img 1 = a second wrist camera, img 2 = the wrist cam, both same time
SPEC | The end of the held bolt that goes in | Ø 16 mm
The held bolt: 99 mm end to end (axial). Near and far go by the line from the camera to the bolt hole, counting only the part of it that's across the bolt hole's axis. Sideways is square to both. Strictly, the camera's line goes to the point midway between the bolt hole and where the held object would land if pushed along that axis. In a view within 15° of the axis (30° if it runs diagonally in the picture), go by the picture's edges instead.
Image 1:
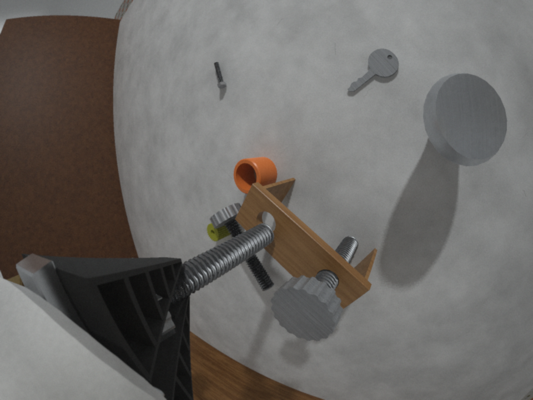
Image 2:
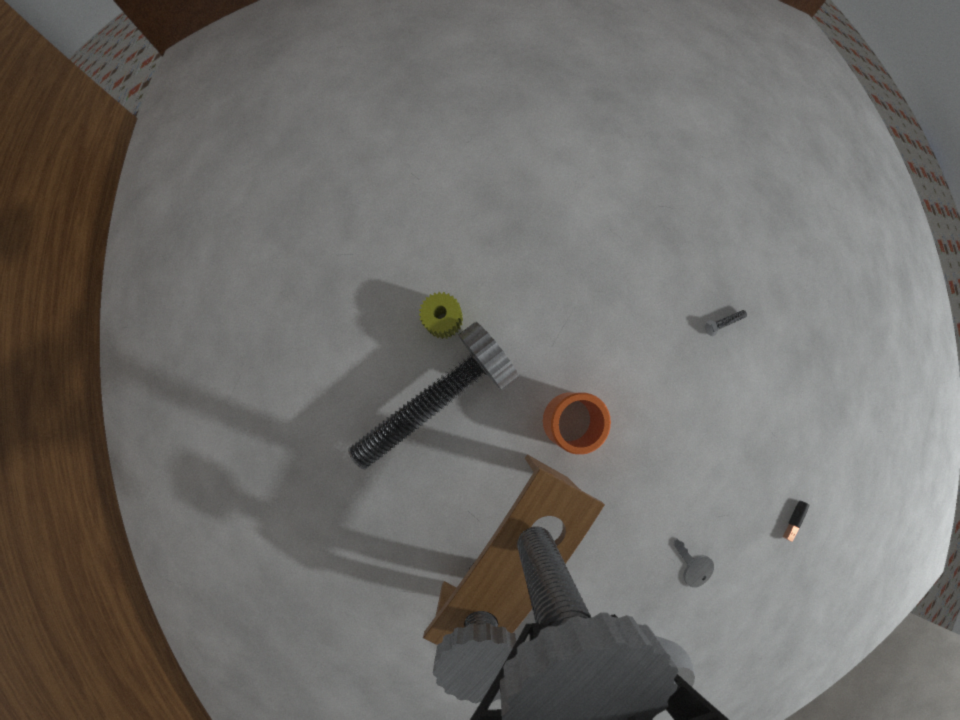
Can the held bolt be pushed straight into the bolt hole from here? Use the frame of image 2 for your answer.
Not yet. Shift the held bolt 7 mm to the right. Then slide it straight in.
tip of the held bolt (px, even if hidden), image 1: (265, 233)
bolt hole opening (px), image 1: (265, 222)
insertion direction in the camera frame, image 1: [0.58, -0.22, 0.79]
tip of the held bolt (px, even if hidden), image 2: (534, 541)
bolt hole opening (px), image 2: (547, 532)
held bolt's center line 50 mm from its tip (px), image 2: (555, 599)
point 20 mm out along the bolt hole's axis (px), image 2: (556, 550)
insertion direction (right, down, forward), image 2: [0.00, 0.08, 1.00]
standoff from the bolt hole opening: 4 mm
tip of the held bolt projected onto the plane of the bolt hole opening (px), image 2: (533, 538)
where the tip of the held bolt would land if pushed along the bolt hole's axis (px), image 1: (268, 231)
